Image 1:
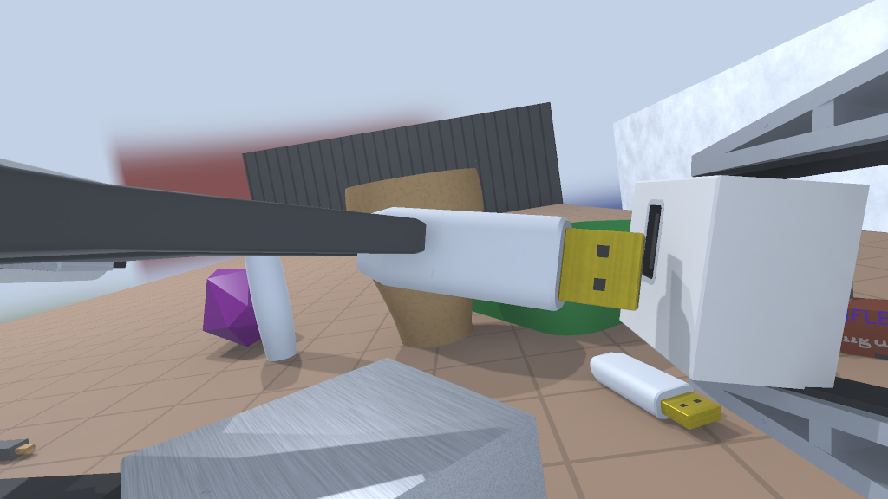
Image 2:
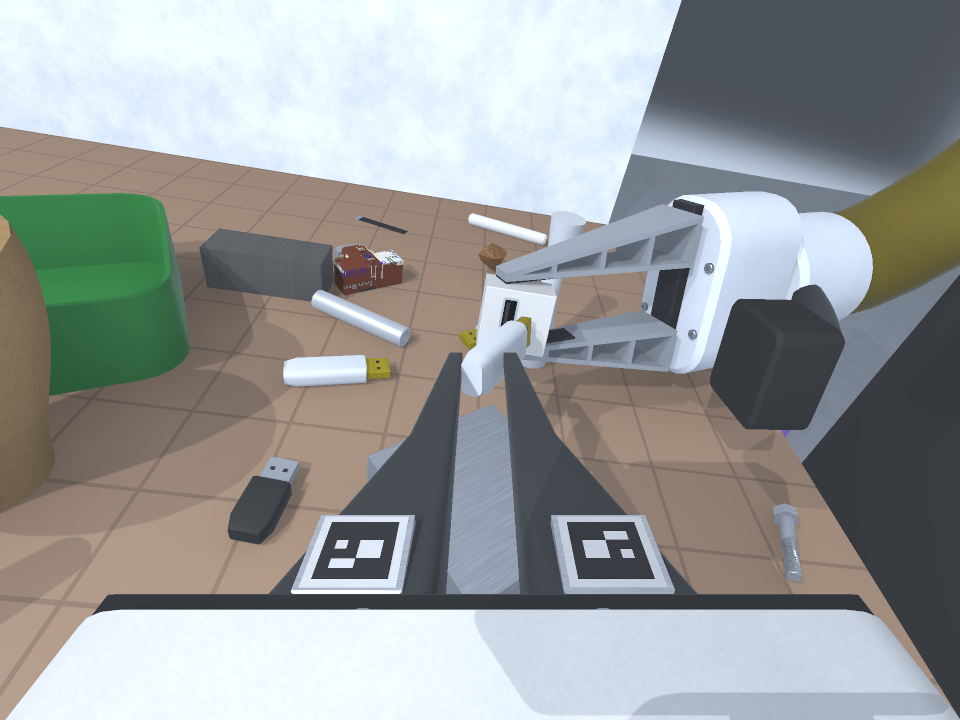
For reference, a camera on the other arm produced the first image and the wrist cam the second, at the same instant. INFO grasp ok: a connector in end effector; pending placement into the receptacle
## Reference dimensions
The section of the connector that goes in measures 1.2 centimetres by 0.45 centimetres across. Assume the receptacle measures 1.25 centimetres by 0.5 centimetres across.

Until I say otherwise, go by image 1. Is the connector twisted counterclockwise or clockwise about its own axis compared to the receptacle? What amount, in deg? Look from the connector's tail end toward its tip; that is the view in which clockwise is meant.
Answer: counterclockwise, 9 degrees

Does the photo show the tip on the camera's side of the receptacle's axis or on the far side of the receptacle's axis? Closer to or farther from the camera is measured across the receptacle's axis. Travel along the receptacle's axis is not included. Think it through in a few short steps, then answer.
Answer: Image 1: tip at [641, 272], receptacle at [651, 241]
Image 2: tip at [525, 330], receptacle at [508, 314]
Let g be the gap along the axis, d the offset away from image 1's camera, and s the offset downward in image 1
s ≈ 5.2 mm
In image 1 it looks 1.0 mm out along the axis: 0.93 g + 0.38 d - 0.01 s = 1.0
In image 2 it looks 6.1 mm across the axis (right is positive): -0.98 d - 0.21 s = 6.1
Solving: g = 4.1 mm, d = -7.3 mm
Answer: camera's side

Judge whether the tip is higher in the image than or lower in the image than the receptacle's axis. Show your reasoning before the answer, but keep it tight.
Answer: Tip at [641, 272], receptacle at [651, 241]
Gap along the axis ≈ 4.2 mm
Pushed straight in, it lands at [668, 274]
Its miss has a component of 31.5 px down in the image
Scale that way ≈ 6.09 px/mm
Offset = 31.5 / 6.09 = 5.2 mm
Answer: lower

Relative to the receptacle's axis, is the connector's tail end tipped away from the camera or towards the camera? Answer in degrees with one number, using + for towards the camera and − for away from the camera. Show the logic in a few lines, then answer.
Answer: If it were straight, the connector would be seen about 69° from end-on
It's seen about 94° from end-on
Its tail end leans 94 - 69 = 25° away from the camera, so its tip points towards the camera
Answer: -25
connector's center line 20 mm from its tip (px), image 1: [518, 259]
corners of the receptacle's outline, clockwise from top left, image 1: [650, 204], [662, 205], [652, 279], [641, 274]
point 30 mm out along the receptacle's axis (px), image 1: [477, 229]
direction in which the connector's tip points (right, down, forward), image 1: [0.89, 0.09, -0.45]
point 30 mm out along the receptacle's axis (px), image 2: [512, 343]
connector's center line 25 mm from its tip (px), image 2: [502, 350]
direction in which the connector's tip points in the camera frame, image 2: [0.42, -0.35, 0.84]
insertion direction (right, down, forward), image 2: [0.00, -0.42, 0.91]
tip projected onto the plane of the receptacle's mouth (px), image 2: [525, 326]

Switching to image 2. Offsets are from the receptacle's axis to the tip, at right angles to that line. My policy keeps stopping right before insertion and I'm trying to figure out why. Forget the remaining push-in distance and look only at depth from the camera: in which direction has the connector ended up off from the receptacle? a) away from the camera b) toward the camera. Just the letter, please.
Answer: a

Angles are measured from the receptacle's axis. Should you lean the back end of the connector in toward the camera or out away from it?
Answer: away
